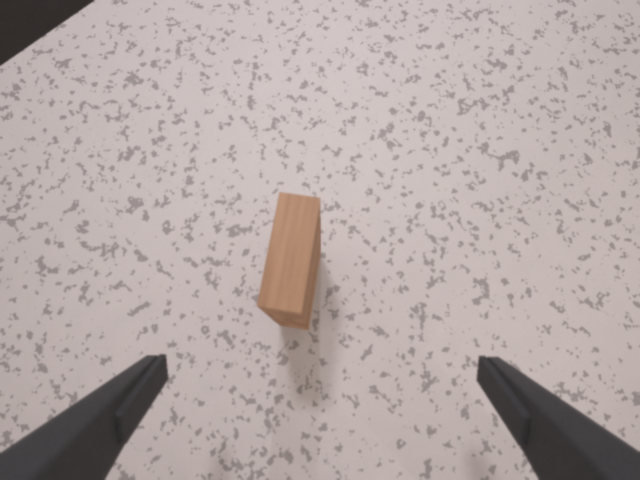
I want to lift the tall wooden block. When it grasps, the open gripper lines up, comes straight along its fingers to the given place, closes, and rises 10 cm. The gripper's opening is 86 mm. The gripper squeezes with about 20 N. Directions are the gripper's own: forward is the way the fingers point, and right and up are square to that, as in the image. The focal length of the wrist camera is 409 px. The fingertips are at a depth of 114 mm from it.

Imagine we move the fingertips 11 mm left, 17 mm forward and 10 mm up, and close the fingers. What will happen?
It's held firmly, and lifts cleanly.

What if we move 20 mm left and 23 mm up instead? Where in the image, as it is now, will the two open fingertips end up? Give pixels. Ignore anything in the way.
(87, 289) and (410, 290)
